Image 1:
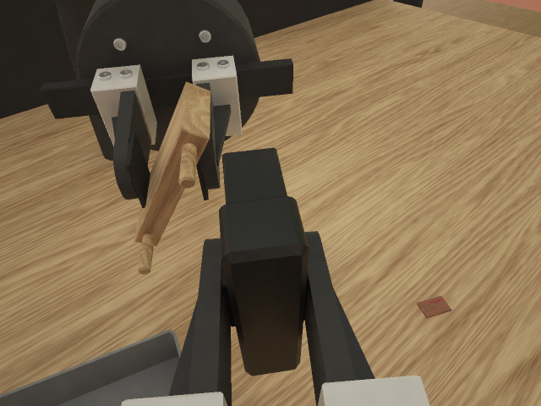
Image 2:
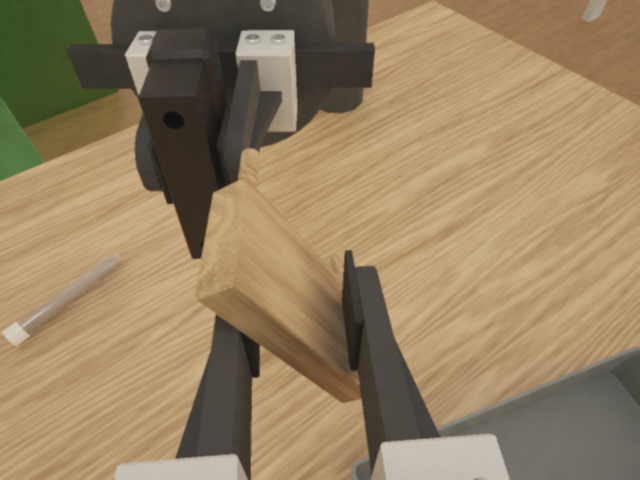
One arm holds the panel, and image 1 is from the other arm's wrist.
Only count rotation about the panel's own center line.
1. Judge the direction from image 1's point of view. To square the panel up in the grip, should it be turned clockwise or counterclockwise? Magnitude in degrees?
Counterclockwise, 29°

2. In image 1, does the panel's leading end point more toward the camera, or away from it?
Toward
